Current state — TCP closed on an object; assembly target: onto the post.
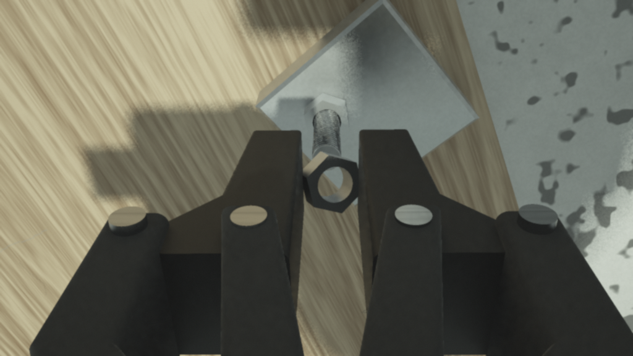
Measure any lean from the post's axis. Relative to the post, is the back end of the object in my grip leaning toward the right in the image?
Yes
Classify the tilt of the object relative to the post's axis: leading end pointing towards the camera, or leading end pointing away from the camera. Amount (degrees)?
away, 17°
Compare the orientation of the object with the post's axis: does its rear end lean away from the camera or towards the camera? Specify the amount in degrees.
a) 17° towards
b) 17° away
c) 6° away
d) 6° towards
a
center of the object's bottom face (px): (326, 179)
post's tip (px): (326, 158)
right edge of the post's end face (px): (341, 158)
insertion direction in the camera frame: [0.02, -0.48, 0.88]
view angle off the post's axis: 27°
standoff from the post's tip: 9 mm
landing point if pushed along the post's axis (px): (326, 158)
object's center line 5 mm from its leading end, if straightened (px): (326, 192)
